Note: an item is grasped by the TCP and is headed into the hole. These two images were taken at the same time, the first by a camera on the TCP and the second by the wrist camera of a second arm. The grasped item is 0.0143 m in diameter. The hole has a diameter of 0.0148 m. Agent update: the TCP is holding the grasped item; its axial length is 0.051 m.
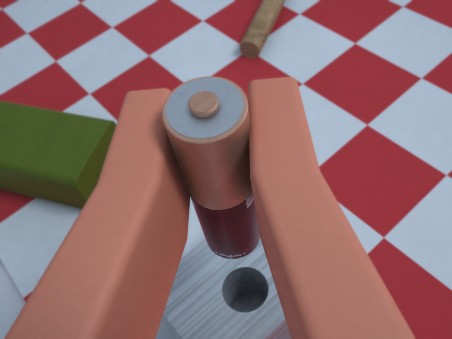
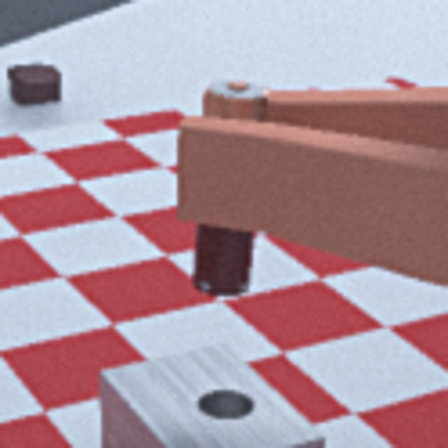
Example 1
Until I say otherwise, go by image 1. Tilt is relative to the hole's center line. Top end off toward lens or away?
toward
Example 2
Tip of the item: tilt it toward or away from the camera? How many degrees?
Toward, 3°
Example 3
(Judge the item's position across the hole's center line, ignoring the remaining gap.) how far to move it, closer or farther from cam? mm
closer, 2 mm
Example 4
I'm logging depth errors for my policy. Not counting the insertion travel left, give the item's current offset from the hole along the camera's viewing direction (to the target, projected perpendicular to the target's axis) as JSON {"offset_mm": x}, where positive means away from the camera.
{"offset_mm": 2}
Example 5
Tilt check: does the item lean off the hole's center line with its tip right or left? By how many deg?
1 deg left
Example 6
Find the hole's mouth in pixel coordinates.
(245, 289)
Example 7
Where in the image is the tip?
(233, 233)
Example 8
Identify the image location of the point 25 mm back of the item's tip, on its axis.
(221, 184)
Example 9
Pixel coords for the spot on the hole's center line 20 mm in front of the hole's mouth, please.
(238, 263)
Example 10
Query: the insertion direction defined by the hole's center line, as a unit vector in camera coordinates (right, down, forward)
[0.13, 0.57, 0.81]
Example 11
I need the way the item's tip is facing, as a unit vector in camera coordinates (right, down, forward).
[0.11, 0.53, 0.84]
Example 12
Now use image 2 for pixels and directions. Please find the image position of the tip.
(220, 285)
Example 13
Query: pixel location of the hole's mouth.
(226, 404)
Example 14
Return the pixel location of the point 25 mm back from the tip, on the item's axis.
(229, 189)
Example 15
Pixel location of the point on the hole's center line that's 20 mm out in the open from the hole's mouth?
(228, 335)
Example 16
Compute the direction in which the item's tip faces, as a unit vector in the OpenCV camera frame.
[-0.02, 0.87, 0.49]
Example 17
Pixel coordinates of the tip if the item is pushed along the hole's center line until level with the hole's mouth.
(216, 402)
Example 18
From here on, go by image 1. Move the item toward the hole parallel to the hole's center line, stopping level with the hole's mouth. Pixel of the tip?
(245, 281)
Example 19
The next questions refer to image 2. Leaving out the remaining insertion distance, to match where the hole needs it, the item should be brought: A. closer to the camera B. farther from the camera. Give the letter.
A
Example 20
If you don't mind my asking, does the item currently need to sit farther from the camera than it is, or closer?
closer
